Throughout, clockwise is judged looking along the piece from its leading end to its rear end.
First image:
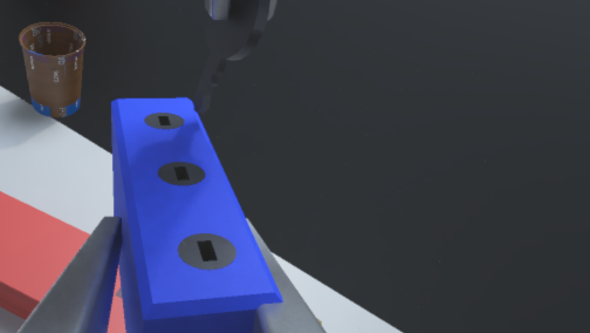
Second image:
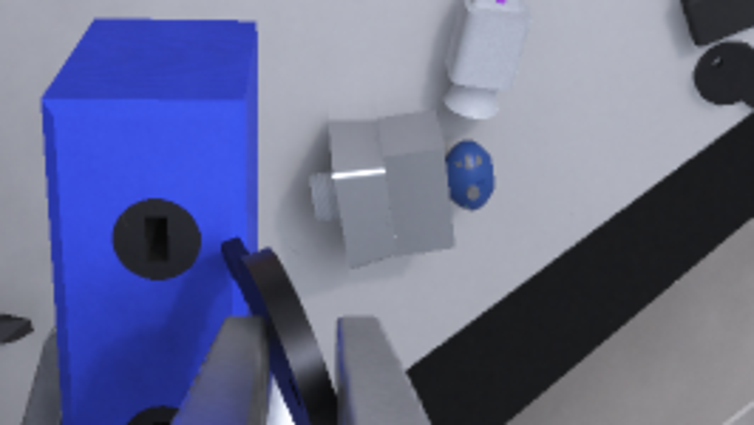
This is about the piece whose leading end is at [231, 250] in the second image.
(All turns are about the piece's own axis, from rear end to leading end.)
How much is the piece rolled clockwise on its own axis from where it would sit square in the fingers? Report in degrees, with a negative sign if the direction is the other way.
+16
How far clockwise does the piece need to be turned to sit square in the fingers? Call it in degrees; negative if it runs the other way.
-16
